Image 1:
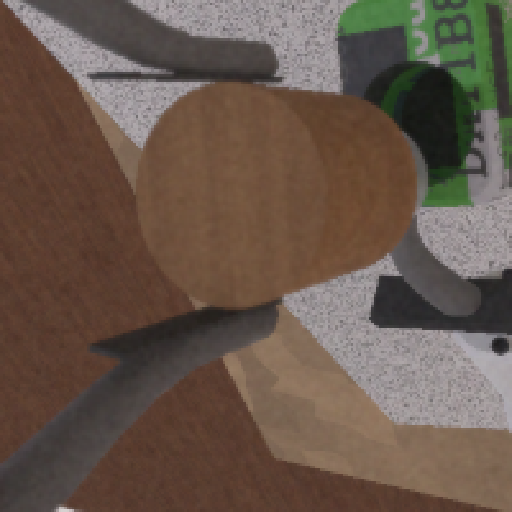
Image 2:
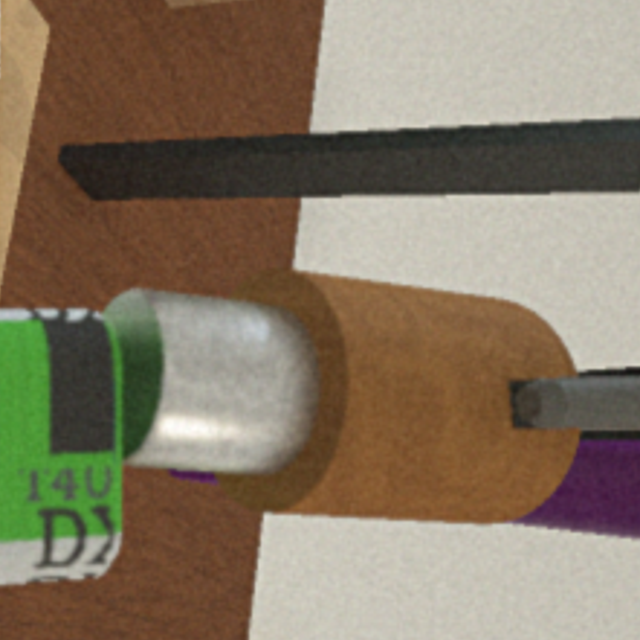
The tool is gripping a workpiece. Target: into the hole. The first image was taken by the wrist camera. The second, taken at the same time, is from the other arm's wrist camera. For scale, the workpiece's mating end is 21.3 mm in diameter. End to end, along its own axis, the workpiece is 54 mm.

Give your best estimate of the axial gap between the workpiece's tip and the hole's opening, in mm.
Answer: 2.2

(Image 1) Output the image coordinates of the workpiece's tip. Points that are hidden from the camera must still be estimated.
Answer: (376, 177)

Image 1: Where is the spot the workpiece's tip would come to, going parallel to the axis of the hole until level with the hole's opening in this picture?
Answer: (381, 176)

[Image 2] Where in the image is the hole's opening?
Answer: (73, 432)

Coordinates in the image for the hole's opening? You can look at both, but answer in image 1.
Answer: (413, 124)

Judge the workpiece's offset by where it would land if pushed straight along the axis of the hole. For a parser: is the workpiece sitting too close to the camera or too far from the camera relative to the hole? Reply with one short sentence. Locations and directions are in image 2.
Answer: It is too close to the camera.

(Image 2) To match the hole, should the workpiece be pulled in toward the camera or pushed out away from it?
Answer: Pushed out

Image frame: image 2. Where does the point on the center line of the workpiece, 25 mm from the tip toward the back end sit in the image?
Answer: (297, 392)

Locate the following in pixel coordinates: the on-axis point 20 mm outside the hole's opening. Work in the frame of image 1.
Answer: (362, 127)

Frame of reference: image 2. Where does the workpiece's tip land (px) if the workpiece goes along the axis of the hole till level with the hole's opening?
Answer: (104, 375)

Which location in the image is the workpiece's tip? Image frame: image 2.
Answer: (121, 375)

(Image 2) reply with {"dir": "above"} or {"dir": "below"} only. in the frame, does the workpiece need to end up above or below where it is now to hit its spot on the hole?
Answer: {"dir": "below"}

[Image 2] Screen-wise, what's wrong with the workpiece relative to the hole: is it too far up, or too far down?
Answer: It's too far up on the screen.

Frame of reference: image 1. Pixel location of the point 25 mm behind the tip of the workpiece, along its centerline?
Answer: (318, 183)

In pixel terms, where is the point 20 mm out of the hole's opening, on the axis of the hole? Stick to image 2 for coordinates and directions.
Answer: (211, 428)

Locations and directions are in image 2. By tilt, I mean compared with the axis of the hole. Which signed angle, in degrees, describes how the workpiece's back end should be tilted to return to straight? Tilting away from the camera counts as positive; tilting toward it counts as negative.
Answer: -2°

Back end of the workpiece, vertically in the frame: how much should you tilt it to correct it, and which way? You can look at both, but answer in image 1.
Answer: 2°, down
